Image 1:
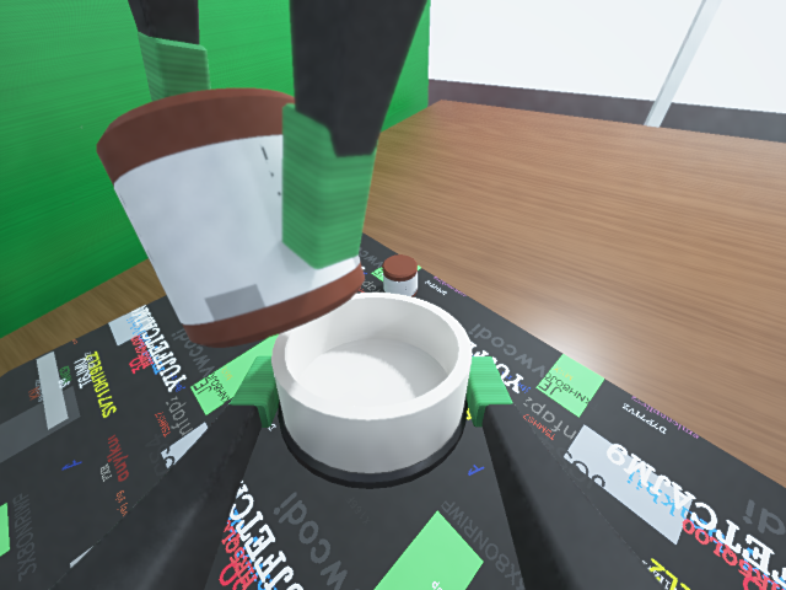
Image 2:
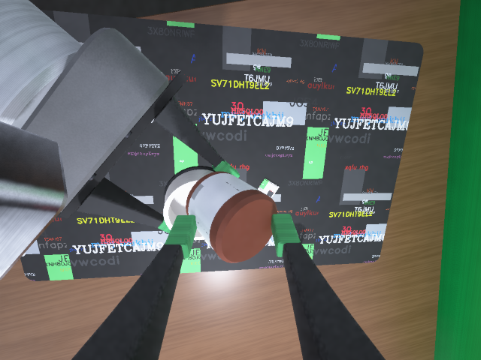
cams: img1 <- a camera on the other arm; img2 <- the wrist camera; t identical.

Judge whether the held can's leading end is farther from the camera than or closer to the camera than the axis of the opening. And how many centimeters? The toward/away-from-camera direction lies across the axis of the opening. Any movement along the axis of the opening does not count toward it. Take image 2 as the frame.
1.9 cm closer

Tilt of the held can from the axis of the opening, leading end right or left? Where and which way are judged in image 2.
left

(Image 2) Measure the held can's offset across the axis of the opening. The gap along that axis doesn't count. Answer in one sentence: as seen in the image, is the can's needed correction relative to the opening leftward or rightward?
Its needed correction is leftward.

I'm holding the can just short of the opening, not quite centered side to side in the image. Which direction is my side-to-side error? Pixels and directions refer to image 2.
Rightward.
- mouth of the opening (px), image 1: (373, 339)
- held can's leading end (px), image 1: (286, 309)
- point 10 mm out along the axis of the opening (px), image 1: (372, 309)
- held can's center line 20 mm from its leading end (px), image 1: (253, 225)
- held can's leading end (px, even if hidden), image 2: (213, 199)
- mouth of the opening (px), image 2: (202, 212)
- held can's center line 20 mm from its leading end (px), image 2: (230, 213)
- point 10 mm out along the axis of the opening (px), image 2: (203, 220)
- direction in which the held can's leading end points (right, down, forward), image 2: [-0.58, -0.34, 0.74]
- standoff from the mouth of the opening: 1.6 cm
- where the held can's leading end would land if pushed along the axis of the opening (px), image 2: (210, 187)
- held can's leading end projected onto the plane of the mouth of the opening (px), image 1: (295, 361)

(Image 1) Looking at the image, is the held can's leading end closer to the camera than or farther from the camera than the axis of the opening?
closer

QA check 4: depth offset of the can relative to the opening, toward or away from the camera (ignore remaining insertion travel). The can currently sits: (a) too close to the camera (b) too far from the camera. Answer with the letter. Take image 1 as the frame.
a

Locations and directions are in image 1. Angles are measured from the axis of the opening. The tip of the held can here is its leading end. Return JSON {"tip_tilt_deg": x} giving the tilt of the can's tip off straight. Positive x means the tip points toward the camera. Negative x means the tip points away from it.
{"tip_tilt_deg": 16.1}

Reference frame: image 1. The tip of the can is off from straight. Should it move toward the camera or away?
away
